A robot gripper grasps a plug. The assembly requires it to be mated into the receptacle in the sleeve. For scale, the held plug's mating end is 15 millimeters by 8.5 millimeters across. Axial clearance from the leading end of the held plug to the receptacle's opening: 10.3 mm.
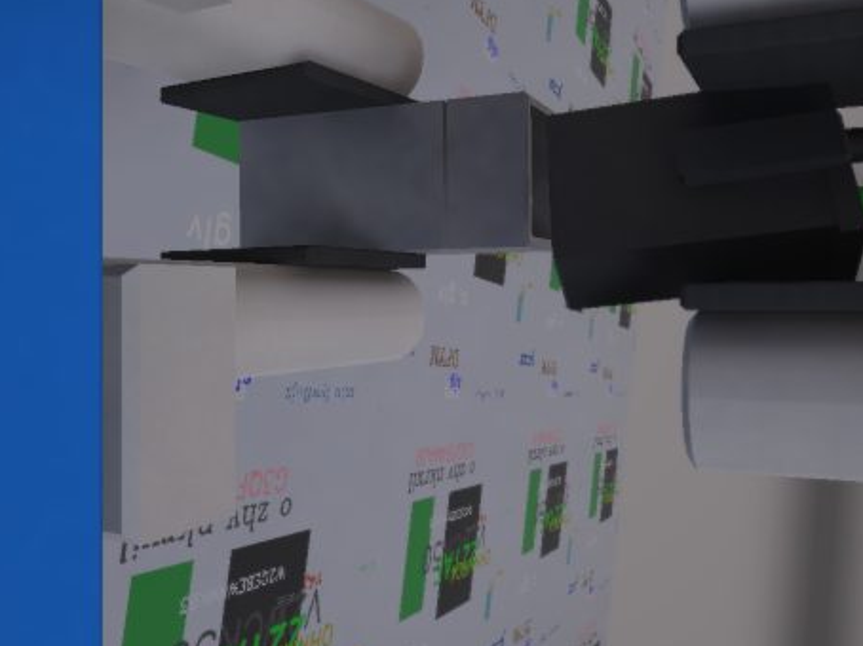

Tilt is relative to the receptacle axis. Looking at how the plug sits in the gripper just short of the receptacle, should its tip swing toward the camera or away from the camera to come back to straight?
Its tip should swing 11° away from the camera.
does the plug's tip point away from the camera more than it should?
no
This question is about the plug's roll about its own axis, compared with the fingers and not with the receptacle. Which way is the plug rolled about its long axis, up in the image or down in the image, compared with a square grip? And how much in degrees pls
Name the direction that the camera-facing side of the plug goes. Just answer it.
Up, 30°
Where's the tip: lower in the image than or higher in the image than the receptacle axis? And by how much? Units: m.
Lower, 0.0039 m
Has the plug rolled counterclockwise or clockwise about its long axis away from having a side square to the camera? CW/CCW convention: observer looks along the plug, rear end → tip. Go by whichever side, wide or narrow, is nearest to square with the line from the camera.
Clockwise
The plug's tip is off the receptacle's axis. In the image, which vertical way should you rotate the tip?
Up
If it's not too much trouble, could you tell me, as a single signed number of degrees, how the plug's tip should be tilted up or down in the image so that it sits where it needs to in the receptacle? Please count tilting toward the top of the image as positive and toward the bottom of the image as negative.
+4°
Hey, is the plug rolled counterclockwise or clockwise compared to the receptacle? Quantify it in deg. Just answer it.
Clockwise, 29°
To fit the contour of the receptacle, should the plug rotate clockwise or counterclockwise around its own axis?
Counterclockwise
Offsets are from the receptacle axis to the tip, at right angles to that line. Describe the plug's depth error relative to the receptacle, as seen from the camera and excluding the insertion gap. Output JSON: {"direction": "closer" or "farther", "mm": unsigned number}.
{"direction": "closer", "mm": 29.1}
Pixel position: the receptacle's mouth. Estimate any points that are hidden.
(543, 175)
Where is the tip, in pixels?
(556, 212)
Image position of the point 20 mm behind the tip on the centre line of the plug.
(797, 180)
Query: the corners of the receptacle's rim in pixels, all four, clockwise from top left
(530, 104), (553, 118), (554, 240), (531, 236)
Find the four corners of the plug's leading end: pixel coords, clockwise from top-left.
(545, 115), (560, 174), (567, 310), (551, 259)
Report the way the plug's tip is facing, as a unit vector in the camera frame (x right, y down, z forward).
[-0.97, 0.11, 0.21]
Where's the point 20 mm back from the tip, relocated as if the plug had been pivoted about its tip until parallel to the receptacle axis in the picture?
(801, 201)
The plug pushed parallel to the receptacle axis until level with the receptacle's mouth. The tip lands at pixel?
(448, 217)
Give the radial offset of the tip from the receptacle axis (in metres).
0.0293 m
